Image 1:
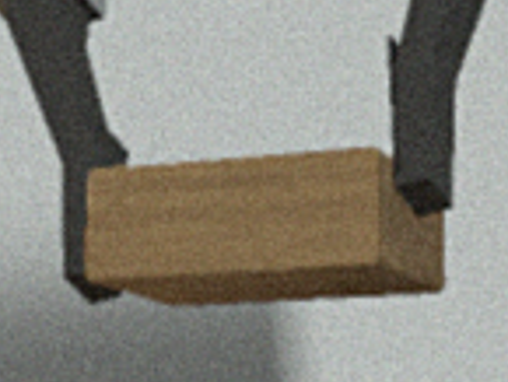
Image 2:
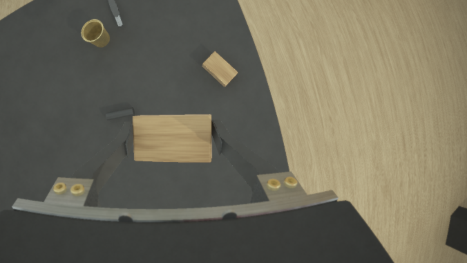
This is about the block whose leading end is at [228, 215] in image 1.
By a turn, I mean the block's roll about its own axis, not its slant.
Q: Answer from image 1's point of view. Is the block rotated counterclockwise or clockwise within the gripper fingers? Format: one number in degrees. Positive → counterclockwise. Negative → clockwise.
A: -10.9
